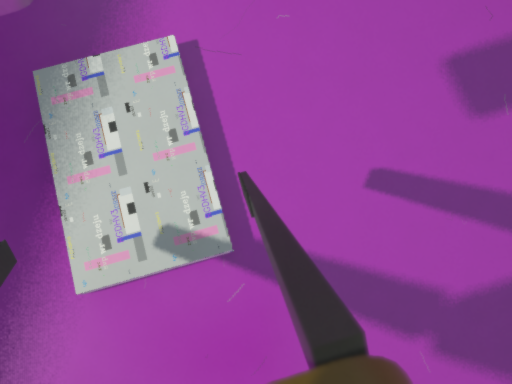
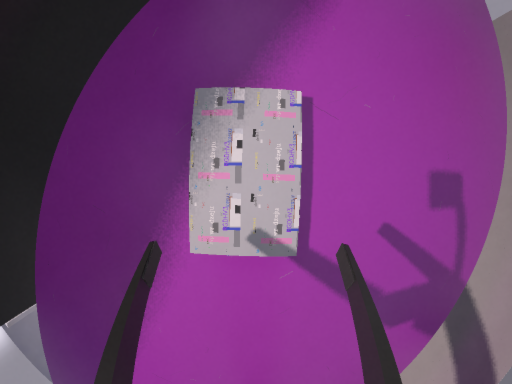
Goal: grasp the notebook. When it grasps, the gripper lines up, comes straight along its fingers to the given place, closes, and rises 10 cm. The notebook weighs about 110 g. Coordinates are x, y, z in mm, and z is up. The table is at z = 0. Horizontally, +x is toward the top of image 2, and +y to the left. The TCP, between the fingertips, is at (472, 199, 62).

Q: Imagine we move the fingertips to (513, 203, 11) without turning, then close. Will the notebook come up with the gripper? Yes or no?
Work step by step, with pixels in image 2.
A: Open fingertips: (177, 176) and (309, 178)
Their height above the table: 11 mm
Way in: clear.
The fingers overlap it by 4 mm from their tips.
Width at the pads: 87 mm
Once gripped, the pads press on it head-on.
Weight: about 110 g
Center of mass: (245, 170)
The pads can hold that.
Answer: Yes

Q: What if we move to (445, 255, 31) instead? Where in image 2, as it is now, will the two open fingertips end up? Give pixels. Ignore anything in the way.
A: (119, 260) and (243, 272)

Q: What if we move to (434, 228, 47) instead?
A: (139, 285) and (283, 295)

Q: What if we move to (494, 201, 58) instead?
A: (157, 208) and (334, 211)

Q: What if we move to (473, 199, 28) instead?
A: (178, 231) and (320, 234)

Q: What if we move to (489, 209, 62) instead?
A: (141, 217) and (323, 221)

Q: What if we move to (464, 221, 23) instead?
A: (155, 239) and (289, 244)

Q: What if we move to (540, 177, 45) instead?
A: (198, 133) and (357, 140)
